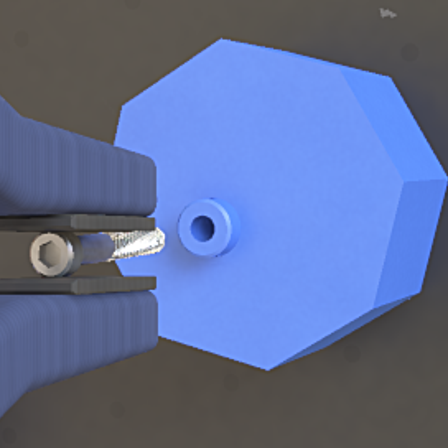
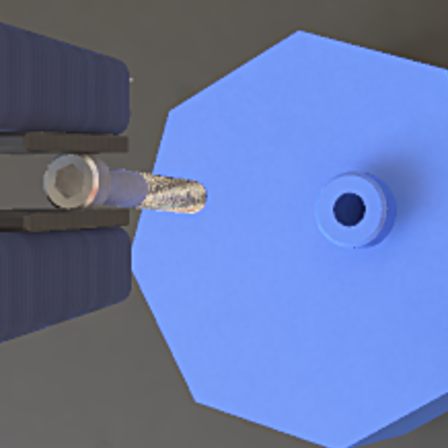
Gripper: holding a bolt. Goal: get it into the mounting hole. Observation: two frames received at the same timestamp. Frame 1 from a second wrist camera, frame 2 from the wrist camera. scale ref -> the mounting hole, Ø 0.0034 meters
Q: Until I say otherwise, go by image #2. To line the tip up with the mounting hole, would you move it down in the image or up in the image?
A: Up

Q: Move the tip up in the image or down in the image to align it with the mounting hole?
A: Up

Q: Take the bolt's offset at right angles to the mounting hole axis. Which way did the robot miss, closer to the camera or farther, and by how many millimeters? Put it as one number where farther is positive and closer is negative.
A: +5.5 mm

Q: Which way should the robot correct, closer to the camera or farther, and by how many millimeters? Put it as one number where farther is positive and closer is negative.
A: -5.5 mm
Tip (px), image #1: (153, 239)
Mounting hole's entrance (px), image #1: (202, 228)
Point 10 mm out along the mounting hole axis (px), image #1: (168, 232)
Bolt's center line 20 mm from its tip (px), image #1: (61, 252)
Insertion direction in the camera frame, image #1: [0.30, -0.07, 0.95]
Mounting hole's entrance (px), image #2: (349, 209)
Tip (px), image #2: (192, 197)
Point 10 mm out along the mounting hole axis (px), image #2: (314, 205)
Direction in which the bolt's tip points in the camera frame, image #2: [0.31, 0.06, 0.95]
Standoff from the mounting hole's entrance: 25.7 mm
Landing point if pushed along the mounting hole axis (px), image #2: (297, 209)
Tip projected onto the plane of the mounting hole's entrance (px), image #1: (242, 228)
